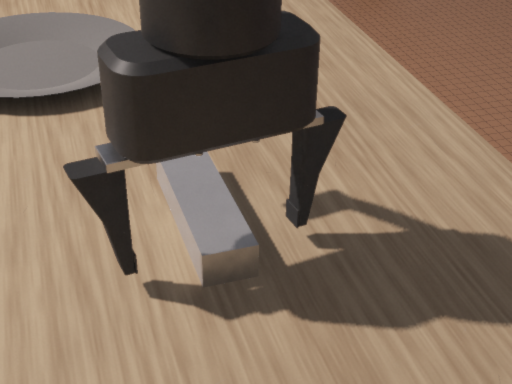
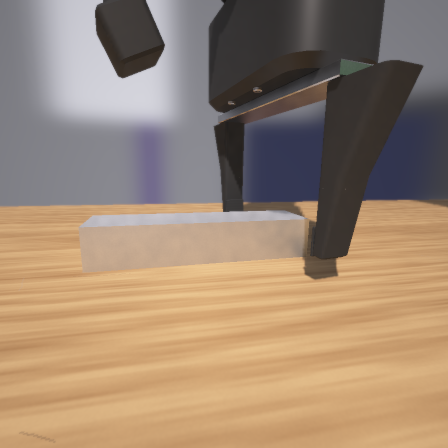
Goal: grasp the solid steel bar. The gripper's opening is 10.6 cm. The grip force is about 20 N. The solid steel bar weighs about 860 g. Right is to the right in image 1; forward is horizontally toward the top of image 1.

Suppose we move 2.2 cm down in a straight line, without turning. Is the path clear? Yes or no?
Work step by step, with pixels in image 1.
Path of the gripper's tip: (215, 243) to (216, 271)
Height above the table: 1.5 cm to -0.7 cm
After 1.5 cm, a finger hits the table at (297, 246).
Answer: No
